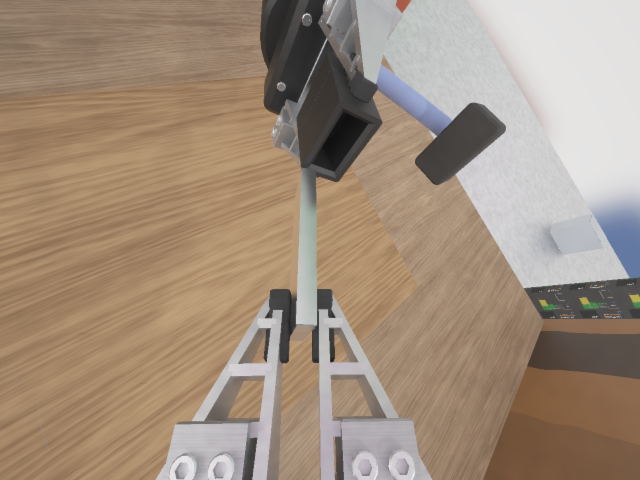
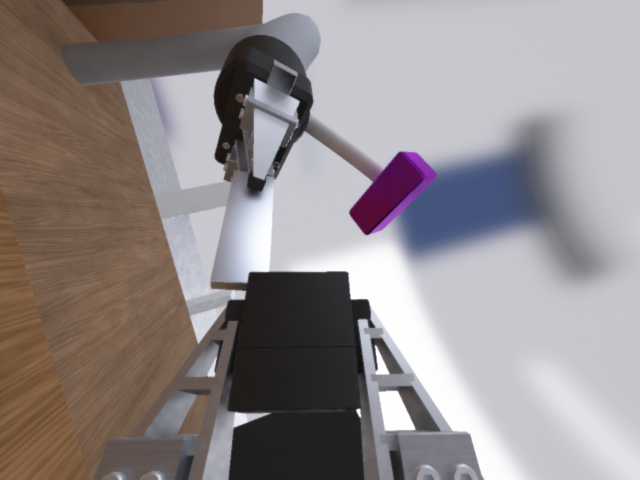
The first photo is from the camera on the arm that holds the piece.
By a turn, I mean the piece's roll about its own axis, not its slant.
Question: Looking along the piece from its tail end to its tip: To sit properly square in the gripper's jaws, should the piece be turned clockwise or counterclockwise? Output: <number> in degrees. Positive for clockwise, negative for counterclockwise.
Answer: -12
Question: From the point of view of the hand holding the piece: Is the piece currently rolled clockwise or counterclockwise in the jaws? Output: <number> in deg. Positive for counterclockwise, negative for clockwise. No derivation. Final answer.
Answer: -12
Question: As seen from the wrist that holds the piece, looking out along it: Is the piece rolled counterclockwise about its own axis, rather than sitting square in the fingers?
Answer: no
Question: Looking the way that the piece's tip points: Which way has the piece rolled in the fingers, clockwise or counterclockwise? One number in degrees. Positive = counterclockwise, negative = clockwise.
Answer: -12
